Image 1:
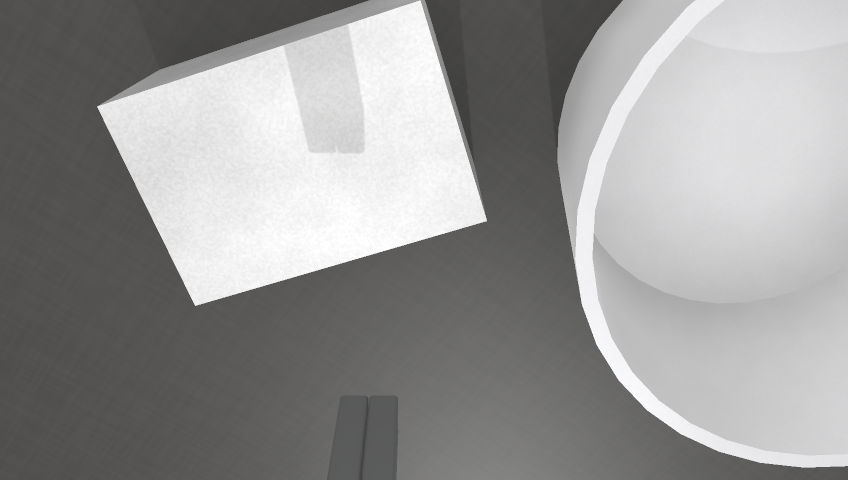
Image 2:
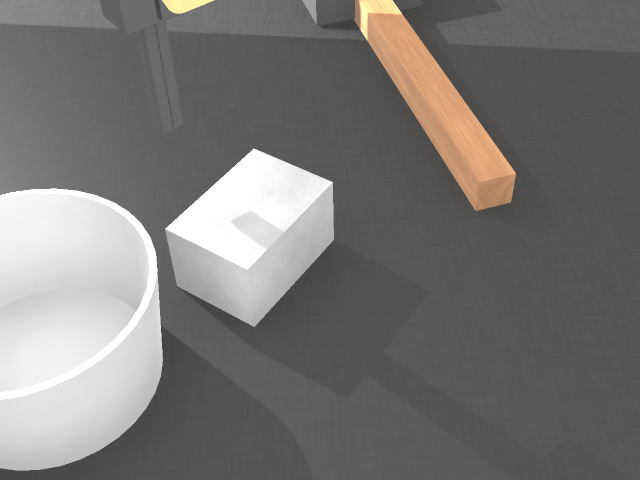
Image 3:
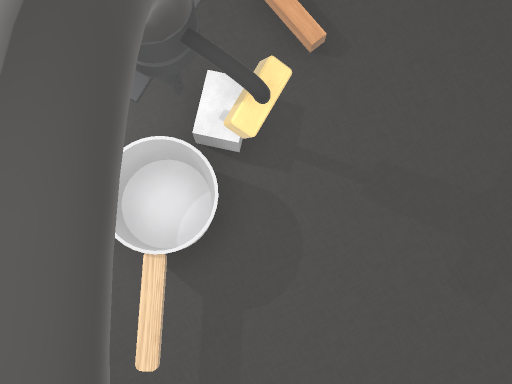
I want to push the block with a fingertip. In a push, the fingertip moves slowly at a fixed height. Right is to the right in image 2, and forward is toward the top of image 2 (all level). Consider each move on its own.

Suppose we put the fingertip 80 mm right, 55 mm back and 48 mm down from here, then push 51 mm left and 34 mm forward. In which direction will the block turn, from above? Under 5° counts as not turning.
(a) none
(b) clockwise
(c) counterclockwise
b

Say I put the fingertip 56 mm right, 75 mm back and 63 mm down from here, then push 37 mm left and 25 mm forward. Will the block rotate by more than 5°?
Yes

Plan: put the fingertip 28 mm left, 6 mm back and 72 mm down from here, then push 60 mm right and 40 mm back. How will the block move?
It slides, and turns counterclockwise by about 40° (seen from above).

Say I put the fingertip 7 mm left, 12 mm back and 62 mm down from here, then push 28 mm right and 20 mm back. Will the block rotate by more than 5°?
Yes.

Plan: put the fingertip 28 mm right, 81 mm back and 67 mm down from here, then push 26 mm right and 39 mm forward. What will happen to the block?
It slides, and turns counterclockwise by about 25° (seen from above).

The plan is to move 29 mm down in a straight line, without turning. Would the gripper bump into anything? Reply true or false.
false

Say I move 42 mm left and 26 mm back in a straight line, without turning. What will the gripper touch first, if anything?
Nothing
